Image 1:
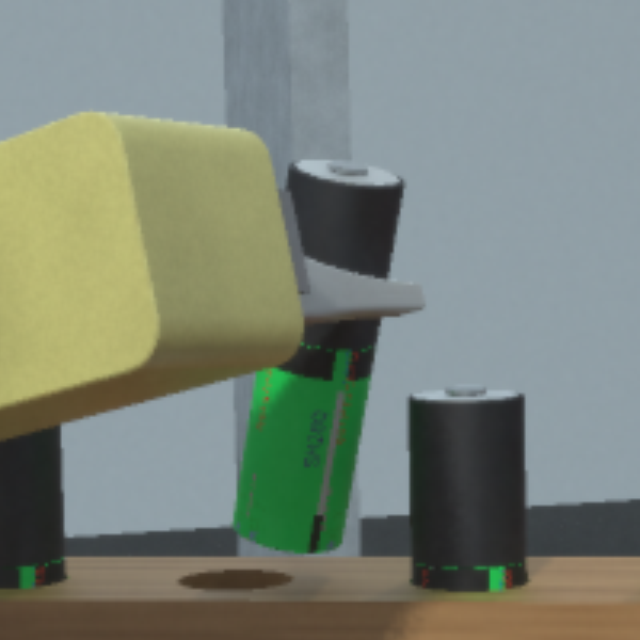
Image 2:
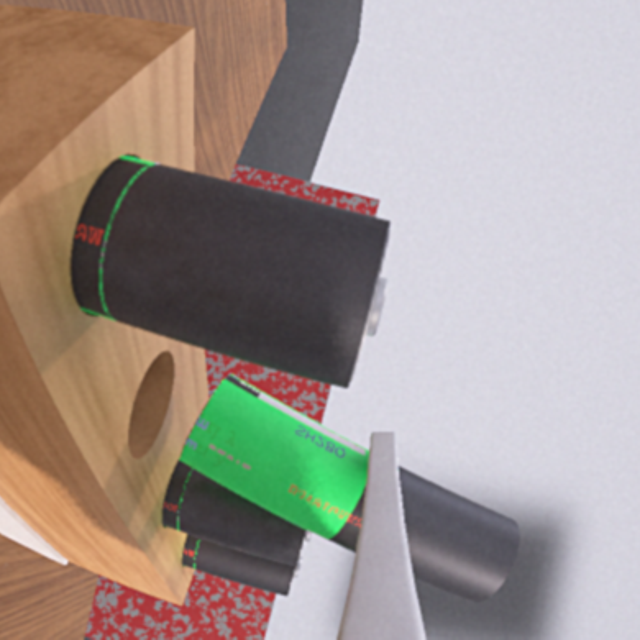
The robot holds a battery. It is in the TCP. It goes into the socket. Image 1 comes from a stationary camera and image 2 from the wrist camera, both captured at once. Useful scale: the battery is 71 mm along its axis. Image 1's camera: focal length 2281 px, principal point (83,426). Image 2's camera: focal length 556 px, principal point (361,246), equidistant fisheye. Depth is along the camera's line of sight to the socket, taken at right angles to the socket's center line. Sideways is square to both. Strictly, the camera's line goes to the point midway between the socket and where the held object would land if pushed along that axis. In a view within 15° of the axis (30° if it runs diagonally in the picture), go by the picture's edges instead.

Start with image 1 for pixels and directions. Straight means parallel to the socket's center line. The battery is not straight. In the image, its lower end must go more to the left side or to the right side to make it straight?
right
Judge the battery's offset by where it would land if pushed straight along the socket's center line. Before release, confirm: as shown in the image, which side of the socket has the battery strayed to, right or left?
Right
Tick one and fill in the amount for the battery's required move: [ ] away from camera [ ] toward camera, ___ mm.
Toward camera, 4.3 mm
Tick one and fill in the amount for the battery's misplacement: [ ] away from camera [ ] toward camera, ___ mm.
Away from camera, 4.3 mm
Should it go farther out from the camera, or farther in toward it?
Farther in toward the camera, 4.3 mm.
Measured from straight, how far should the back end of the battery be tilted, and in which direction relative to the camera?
11°, away from the camera
